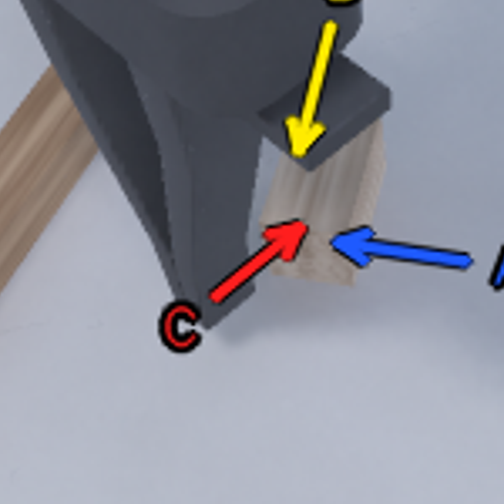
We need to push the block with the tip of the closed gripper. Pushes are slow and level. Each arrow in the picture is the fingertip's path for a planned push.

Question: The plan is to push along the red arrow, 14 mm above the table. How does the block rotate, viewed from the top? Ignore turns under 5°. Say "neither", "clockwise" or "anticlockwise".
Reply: neither
